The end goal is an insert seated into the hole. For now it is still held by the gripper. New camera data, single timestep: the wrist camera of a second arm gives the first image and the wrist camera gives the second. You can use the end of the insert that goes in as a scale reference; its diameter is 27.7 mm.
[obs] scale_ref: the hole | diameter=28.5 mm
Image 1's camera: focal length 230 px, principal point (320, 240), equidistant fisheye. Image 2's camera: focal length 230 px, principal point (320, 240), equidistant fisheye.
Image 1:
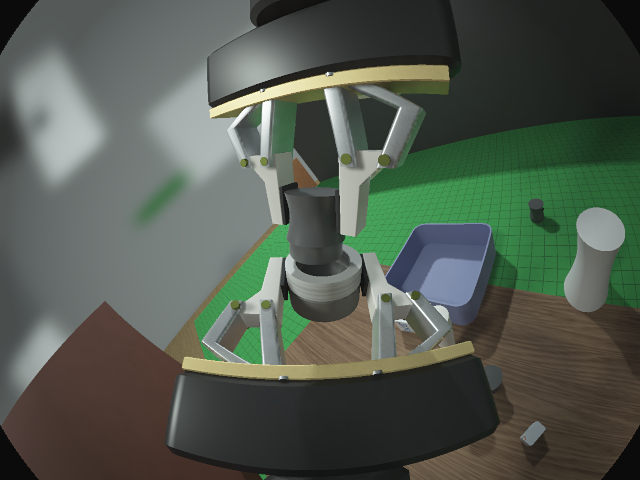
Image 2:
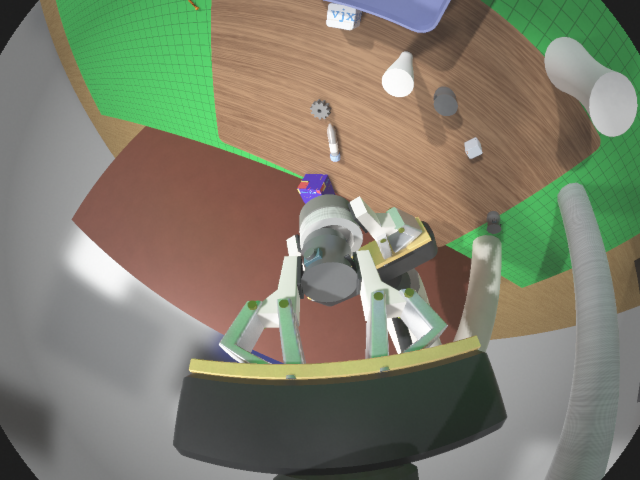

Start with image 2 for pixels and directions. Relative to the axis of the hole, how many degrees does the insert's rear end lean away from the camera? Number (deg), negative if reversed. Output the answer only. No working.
-7
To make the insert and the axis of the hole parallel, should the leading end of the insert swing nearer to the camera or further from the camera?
nearer
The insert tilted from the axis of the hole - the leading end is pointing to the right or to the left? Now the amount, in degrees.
right, 1°
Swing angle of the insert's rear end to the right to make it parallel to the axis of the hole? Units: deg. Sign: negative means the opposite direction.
1
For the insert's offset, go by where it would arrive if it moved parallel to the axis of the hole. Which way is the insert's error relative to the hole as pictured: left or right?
Left
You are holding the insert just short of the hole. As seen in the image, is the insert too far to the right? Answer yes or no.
No
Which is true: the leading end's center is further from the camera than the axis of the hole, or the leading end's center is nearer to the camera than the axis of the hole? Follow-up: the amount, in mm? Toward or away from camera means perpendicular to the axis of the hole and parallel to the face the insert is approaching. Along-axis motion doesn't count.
nearer, 1 mm
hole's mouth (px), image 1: (323, 259)
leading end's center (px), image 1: (316, 253)
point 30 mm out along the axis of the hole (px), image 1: (321, 205)
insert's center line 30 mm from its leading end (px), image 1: (315, 197)
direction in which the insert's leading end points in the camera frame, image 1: [0.00, 0.93, 0.36]
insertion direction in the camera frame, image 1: [0.04, 0.89, 0.46]
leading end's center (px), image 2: (325, 245)
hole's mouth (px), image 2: (331, 242)
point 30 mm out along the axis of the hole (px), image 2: (338, 280)
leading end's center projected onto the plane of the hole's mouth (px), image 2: (324, 243)
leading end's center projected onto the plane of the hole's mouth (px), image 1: (316, 257)
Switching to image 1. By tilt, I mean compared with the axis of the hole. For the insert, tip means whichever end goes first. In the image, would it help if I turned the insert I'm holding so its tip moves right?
Yes
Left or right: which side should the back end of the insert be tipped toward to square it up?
Left
